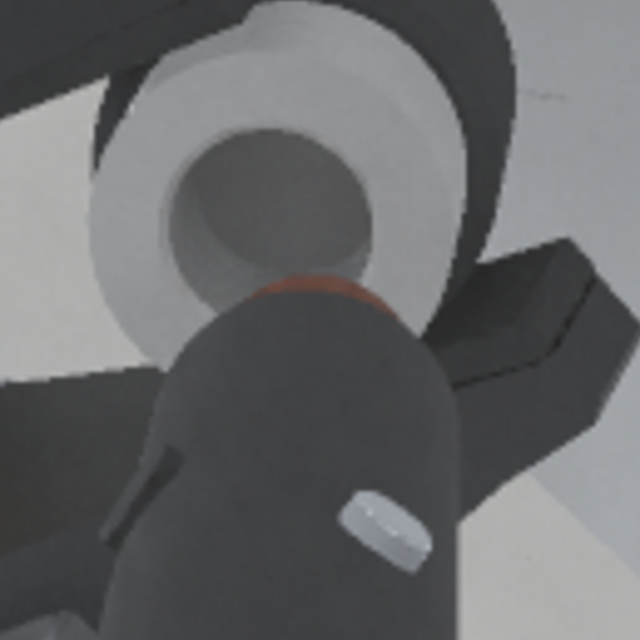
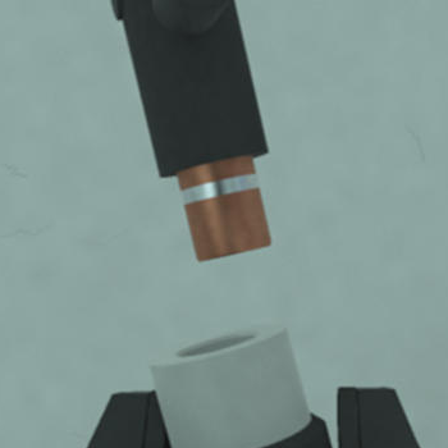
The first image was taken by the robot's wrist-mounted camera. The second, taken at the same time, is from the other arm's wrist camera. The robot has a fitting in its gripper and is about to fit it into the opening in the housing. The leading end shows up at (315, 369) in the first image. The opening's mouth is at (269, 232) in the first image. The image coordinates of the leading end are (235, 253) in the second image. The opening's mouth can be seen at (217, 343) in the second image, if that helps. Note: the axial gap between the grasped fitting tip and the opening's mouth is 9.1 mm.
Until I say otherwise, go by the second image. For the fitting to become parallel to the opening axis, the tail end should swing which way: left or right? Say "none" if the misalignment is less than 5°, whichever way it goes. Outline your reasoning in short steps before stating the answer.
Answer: Leading end at (235, 253)
20 mm back along its center line: (192, 68)
If it were straight, that would be at (185, 68)
The difference has a component of 6.2 px right
At about 9.48 px/mm, that's 6.2 / 9.48 = 0.7 mm
Its tail end leans asin(0.7 / 20) = 2° that way, so its leading end points left
Answer: none
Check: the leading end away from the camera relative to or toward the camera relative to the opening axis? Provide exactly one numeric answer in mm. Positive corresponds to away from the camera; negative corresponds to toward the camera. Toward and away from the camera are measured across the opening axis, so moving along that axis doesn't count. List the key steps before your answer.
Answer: The second image: leading end at (235, 253), opening at (217, 343)
The first image: leading end at (315, 369), opening at (269, 232)
Let g be the gap along the axis, d the offset away from the second image's camera, and s the offset to the right in the second image
s ≈ 4.4 mm
In the second image it looks 8.9 mm out along the axis: 0.99 g + 0.14 d = 8.9
In the first image it looks 4.5 mm out along the axis: 0.27 g - 0.88 d + 0.38 s = 4.5
Solving: g = 9.1 mm, d = -0.4 mm
Answer: -0.4
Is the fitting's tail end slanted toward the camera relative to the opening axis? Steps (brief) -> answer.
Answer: If it were straight, the fitting would be seen about 86° from end-on
It's seen about 89° from end-on
Its tail end leans 89 - 86 = 3° away from the camera, so its leading end points toward the camera
Answer: No
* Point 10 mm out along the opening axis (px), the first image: (244, 294)
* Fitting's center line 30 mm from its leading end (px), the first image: (283, 610)
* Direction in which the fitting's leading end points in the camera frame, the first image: [0.05, -0.33, 0.94]
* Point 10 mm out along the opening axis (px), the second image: (193, 255)
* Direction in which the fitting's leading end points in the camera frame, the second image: [0.22, 0.97, 0.13]
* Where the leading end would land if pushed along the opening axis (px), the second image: (256, 334)
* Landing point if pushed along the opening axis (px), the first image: (334, 310)
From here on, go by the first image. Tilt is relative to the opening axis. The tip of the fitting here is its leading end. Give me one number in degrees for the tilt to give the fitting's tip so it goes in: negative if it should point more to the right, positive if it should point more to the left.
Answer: -3°
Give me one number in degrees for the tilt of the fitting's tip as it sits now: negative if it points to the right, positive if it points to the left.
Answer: +3°
